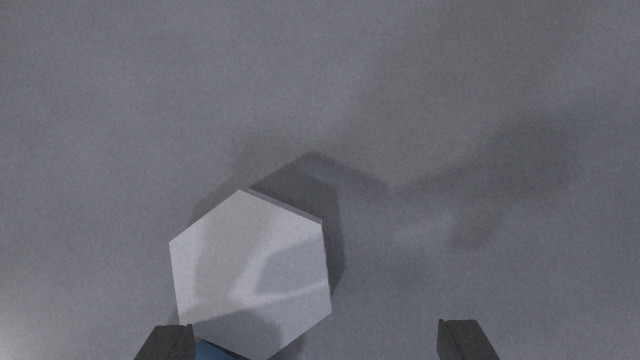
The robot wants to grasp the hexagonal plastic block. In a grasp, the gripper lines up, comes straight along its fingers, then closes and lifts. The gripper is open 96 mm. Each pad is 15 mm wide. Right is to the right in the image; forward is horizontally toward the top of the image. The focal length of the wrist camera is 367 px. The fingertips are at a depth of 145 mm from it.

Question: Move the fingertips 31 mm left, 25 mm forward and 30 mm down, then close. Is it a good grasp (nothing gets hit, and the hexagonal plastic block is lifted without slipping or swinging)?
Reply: Yes

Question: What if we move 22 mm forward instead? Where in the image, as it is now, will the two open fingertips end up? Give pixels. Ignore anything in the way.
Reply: [194, 284] and [437, 279]

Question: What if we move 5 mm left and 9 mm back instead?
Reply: [182, 359] and [424, 355]
